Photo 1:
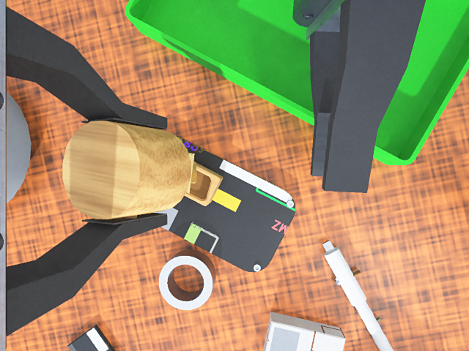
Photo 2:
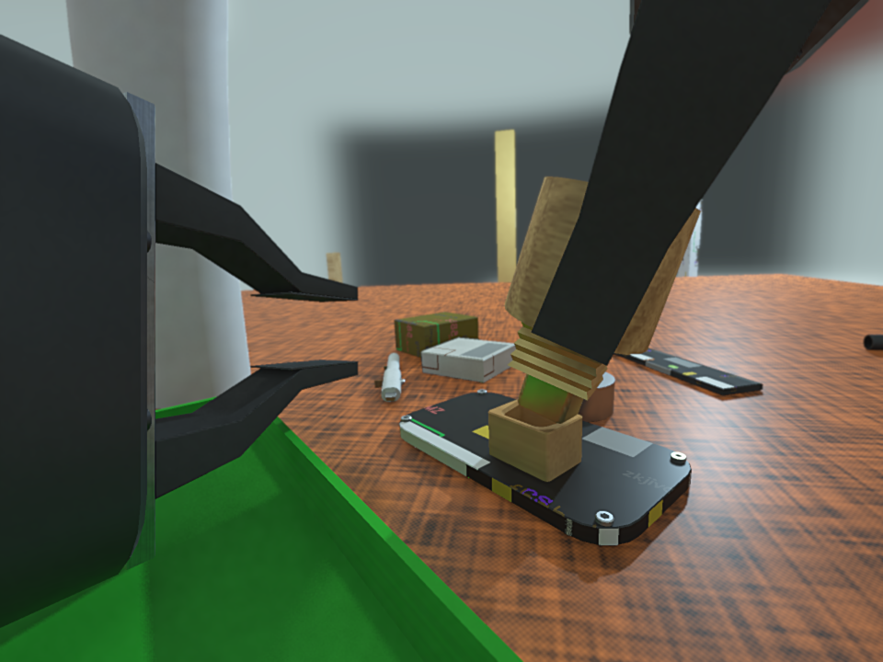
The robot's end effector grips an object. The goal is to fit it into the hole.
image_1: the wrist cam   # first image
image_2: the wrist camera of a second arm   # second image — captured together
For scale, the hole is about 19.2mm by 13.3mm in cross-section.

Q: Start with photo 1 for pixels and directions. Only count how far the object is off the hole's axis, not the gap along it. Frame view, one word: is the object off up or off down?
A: up

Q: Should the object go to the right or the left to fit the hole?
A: It should go to the right.

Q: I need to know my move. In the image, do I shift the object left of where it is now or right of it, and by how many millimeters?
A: Right of it, 4.4 mm

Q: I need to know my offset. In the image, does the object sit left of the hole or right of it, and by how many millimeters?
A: Left of it, 4.4 mm

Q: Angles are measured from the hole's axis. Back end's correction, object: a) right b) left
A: a

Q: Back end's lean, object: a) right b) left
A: b

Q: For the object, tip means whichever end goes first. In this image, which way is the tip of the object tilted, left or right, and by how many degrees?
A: Right, 17 degrees

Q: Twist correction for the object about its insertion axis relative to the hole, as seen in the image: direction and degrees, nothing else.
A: clockwise 19°
